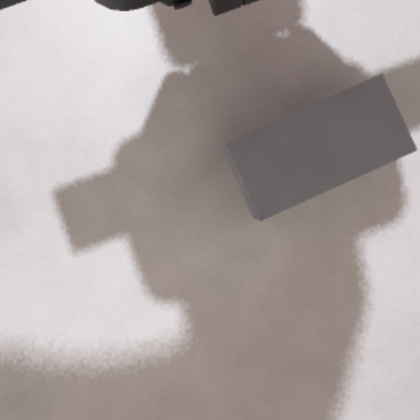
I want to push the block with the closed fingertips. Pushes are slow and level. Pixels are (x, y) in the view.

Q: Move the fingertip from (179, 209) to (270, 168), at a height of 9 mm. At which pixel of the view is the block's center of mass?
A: (314, 149)

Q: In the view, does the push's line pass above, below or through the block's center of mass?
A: Through it

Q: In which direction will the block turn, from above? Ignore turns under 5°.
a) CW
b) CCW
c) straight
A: c
